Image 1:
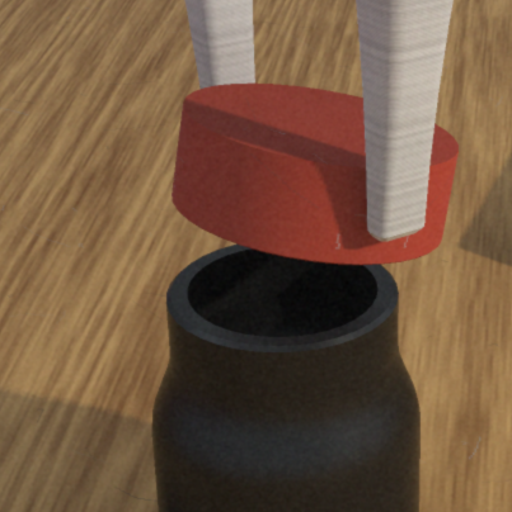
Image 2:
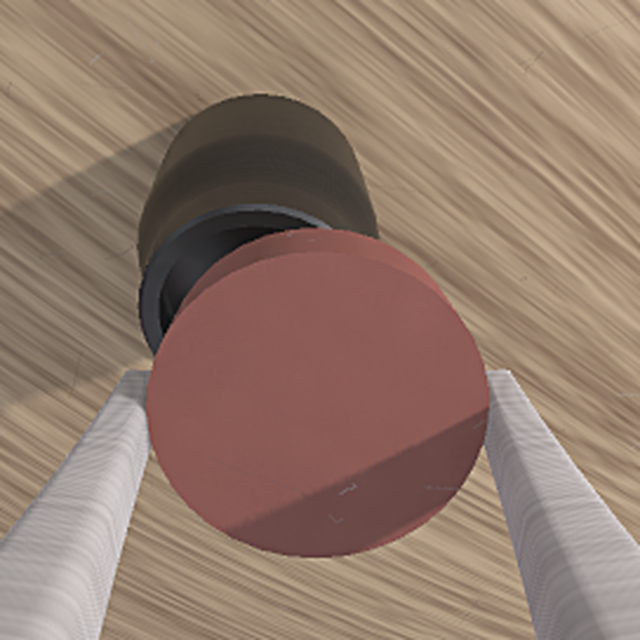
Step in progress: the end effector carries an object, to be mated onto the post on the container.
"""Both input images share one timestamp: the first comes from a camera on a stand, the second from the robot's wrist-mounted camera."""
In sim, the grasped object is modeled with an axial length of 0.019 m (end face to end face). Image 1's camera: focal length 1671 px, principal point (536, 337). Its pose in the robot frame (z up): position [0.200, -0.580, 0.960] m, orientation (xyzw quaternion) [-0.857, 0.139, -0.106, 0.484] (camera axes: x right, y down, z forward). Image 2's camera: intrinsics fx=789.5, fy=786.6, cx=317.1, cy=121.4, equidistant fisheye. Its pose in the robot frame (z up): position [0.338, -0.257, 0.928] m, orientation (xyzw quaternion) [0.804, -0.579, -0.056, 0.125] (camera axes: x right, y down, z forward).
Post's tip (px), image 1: (283, 289)
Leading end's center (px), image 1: (308, 215)
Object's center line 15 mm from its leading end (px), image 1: (320, 142)
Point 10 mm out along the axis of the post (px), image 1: (281, 246)
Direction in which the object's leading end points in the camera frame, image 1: [-0.19, 0.91, 0.36]
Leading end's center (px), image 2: (315, 374)
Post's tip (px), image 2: (256, 315)
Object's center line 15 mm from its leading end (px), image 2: (318, 408)
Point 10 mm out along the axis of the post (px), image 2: (255, 341)
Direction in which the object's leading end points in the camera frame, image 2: [-0.02, -0.05, 1.00]
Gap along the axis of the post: 21.8 mm
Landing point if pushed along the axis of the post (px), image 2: (310, 314)
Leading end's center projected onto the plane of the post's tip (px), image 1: (311, 310)

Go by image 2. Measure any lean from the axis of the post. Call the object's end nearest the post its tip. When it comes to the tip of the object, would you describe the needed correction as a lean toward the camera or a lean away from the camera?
Toward

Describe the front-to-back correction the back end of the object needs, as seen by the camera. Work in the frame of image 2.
Leaning away from the camera

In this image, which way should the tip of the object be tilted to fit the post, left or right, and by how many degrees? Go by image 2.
Left, 2 degrees

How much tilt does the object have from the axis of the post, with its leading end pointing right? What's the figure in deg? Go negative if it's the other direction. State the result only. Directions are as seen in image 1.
-10
